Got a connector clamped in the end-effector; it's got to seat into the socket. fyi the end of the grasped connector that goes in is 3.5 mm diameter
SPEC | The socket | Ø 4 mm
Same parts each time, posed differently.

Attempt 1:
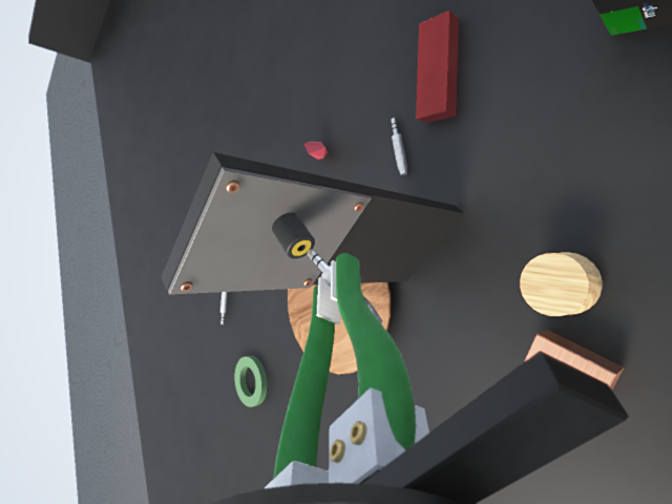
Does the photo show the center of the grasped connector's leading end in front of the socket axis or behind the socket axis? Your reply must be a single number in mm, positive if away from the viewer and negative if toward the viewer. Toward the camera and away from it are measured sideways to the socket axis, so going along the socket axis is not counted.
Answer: +2.3
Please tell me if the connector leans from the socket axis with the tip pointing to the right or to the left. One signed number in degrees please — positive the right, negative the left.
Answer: -7
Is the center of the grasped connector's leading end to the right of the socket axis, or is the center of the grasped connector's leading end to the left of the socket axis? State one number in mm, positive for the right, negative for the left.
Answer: +2.0
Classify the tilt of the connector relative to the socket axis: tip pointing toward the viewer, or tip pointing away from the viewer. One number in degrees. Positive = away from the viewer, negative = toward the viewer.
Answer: +3
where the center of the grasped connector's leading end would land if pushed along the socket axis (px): (307, 248)

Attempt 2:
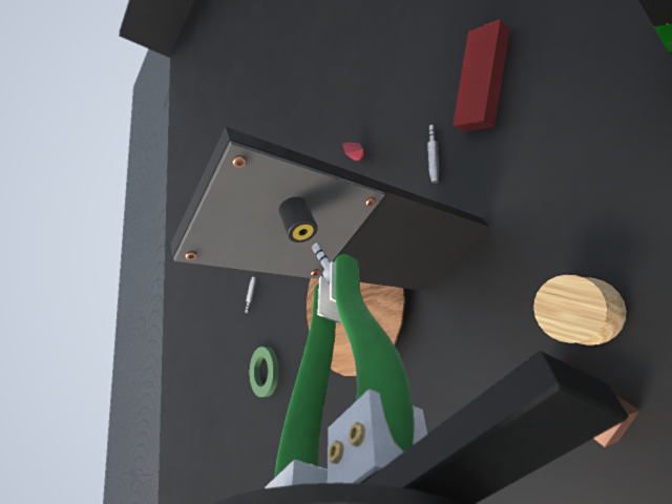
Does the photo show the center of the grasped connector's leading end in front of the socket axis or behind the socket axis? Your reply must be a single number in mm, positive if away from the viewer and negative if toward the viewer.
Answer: +2.7
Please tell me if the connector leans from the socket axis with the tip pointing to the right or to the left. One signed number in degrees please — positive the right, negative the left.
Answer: -7
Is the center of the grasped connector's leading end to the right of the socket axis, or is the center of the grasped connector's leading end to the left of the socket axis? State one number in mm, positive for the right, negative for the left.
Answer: +2.4
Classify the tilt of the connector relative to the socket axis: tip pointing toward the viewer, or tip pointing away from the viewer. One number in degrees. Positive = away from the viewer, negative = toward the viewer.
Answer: -5
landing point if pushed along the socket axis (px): (310, 233)

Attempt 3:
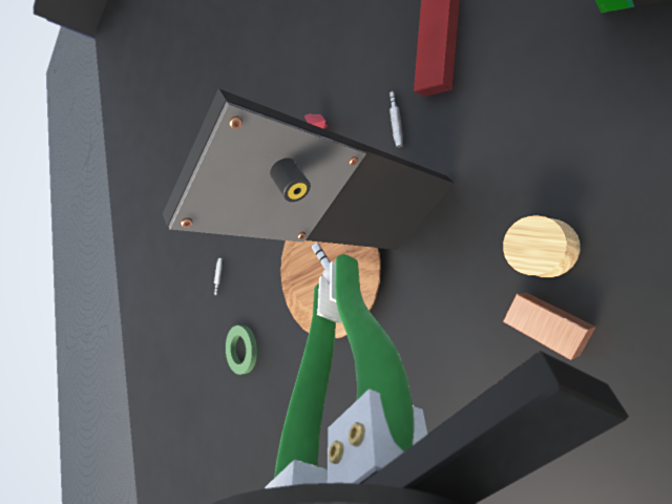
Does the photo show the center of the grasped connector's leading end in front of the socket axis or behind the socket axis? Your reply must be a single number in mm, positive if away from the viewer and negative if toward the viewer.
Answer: +4.2
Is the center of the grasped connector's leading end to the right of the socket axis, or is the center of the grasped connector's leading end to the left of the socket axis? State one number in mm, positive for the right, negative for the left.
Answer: -6.2
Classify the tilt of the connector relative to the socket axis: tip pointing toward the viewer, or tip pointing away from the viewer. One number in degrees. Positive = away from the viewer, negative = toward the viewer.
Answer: -1
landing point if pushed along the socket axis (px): (289, 203)
